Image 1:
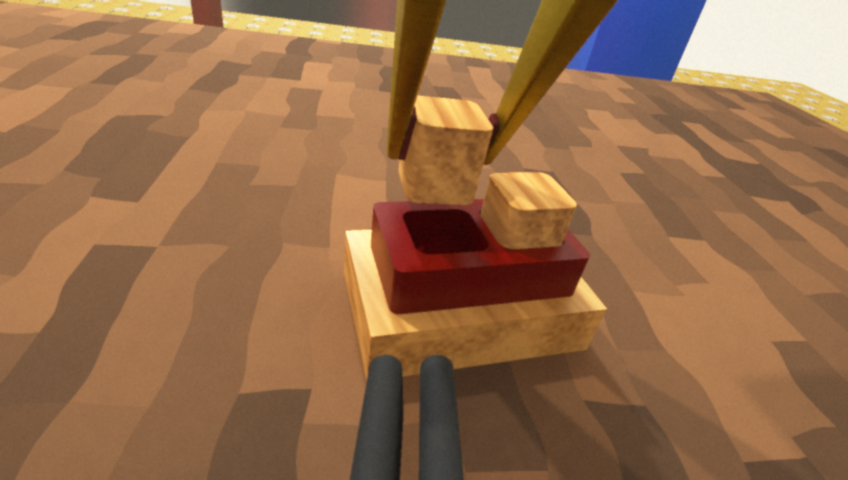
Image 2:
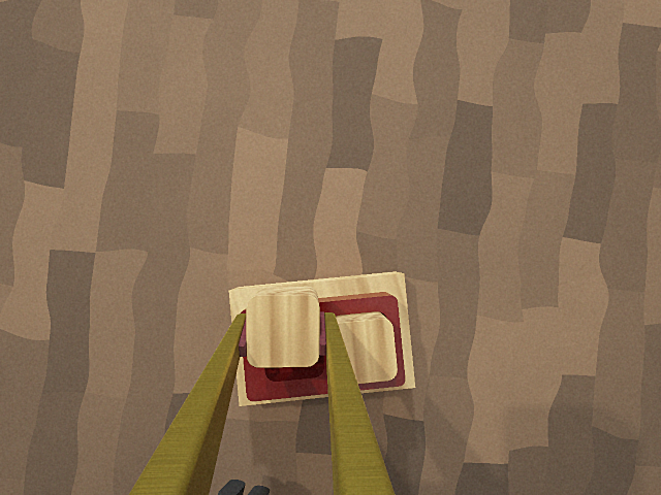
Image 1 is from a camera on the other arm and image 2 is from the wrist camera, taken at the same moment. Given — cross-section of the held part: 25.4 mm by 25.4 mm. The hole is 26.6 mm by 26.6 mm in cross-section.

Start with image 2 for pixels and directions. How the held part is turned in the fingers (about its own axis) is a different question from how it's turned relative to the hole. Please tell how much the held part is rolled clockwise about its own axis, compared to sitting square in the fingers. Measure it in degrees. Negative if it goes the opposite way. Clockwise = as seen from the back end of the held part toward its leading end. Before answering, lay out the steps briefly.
Across its leading end, its midline runs from (257, 316) to (317, 316)
Square in the fingers, that would run from (257, 316) to (317, 316)
So it's rolled about 0°
=> 0

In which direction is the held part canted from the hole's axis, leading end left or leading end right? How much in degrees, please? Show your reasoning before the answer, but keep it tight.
Leading end at (287, 316)
20 mm back along its center line: (284, 326)
If it were straight, that would be at (283, 324)
The difference has a component of 1.4 px right
At about 2.7 px/mm, that's 1.4 / 2.7 = 0.5 mm
Its back end leans asin(0.5 / 20) = 1° that way, so its leading end points left
=> 1° left

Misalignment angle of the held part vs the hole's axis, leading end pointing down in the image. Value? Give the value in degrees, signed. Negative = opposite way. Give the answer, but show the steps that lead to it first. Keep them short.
Leading end at (287, 316)
20 mm back along its center line: (284, 326)
If it were straight, that would be at (283, 324)
The difference has a component of 1.4 px down in the image
At about 2.7 px/mm, that's 1.4 / 2.7 = 0.5 mm
Its back end leans asin(0.5 / 20) = 1° that way, so its leading end points up in the image
=> -1

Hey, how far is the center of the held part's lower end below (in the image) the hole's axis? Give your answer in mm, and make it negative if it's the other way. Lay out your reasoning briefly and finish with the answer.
Leading end at (287, 316), hole at (293, 349)
Gap along the axis ≈ 8.7 mm
Pushed straight in, it lands at (289, 313)
Its miss has a component of 36.7 px up in the image
Scale that way ≈ 2.25 px/mm
Offset = 36.7 / 2.25 = 16.3 mm
=> -16.3

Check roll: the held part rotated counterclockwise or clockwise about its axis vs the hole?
clockwise

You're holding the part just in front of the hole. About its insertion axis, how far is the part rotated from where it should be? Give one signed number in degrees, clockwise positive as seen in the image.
+5°
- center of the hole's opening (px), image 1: (444, 230)
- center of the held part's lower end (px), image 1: (434, 185)
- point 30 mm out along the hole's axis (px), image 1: (459, 152)
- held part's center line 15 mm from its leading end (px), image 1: (442, 148)
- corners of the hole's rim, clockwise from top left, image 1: (399, 211), (466, 208), (493, 250), (418, 255)
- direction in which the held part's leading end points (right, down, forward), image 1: [-0.16, 0.79, 0.59]
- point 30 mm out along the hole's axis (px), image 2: (287, 369)
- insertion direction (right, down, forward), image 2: [-0.03, 0.02, 1.00]
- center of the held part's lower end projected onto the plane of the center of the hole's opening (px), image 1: (431, 205)
